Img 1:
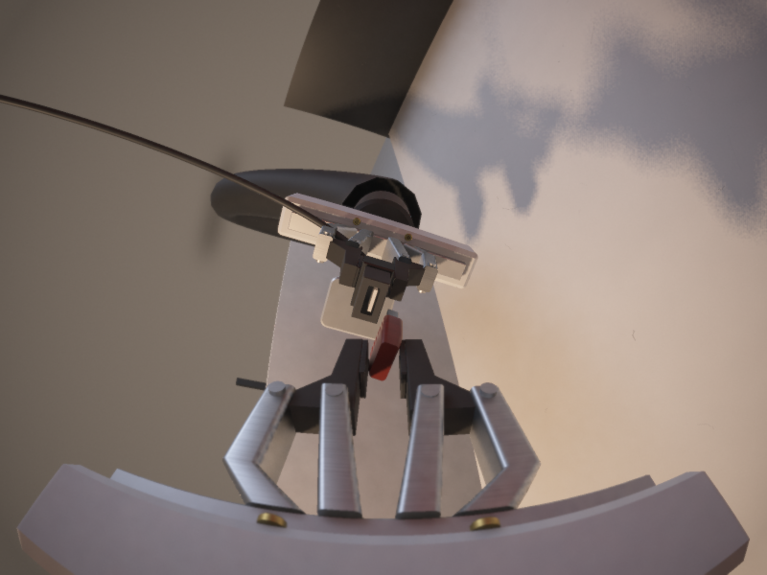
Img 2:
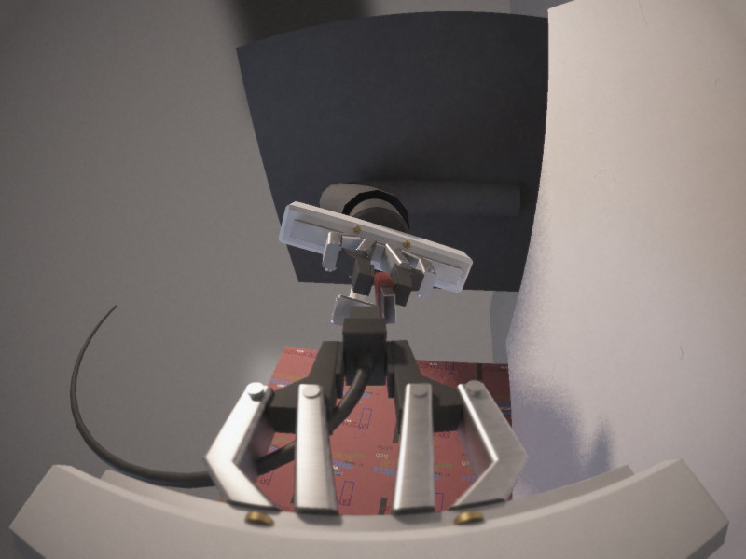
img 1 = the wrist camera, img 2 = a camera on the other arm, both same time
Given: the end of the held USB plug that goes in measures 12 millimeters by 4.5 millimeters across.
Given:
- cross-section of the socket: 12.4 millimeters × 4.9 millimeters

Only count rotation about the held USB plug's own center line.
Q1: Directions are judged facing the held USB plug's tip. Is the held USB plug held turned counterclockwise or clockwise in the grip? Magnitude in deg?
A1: 20° counterclockwise
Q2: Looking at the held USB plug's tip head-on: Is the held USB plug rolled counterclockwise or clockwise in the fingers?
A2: Counterclockwise
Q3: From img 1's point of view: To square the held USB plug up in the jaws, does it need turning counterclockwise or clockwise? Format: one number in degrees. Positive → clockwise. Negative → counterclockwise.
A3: -20
